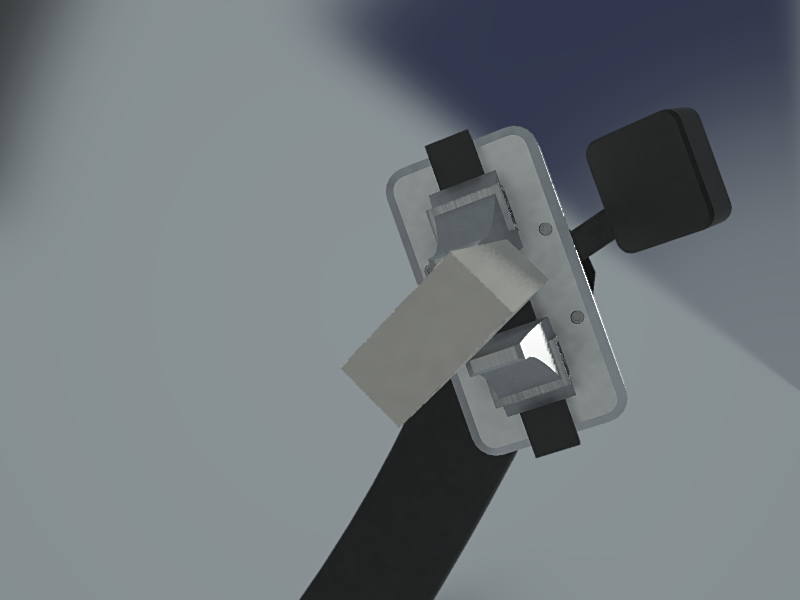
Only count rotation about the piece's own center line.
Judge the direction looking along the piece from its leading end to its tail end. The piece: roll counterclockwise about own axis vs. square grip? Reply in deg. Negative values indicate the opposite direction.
26
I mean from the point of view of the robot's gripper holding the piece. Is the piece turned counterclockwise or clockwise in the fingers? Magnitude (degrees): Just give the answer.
Clockwise, 26 deg
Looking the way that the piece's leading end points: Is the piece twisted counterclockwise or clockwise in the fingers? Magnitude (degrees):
Clockwise, 26 deg
